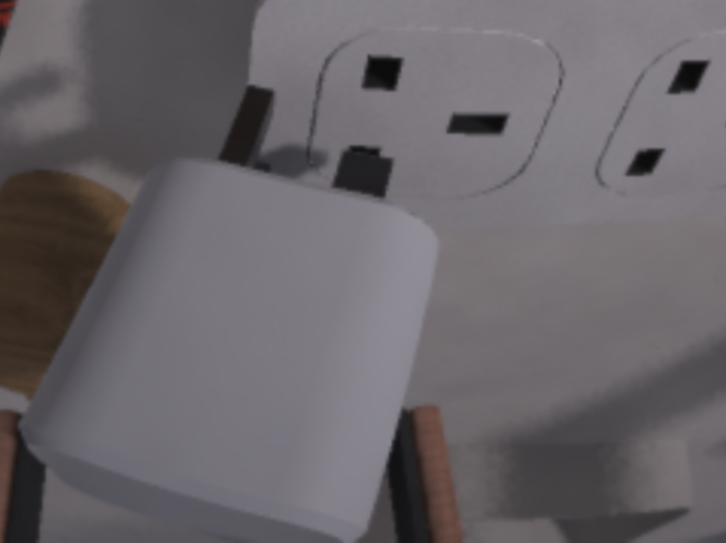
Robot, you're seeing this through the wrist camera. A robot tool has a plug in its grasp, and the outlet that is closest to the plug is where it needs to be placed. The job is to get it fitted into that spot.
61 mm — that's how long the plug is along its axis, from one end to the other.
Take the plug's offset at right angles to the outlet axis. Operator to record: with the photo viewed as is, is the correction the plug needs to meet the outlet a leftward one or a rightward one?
Rightward
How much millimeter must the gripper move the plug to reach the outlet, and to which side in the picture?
17 mm to the right
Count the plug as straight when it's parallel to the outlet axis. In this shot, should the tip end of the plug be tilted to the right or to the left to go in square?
It should be tilted to the left.
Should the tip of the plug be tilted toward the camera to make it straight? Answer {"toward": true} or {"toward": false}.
{"toward": false}
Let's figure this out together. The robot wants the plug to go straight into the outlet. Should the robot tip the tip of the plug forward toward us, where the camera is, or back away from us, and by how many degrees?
Back away from us, 6 degrees.
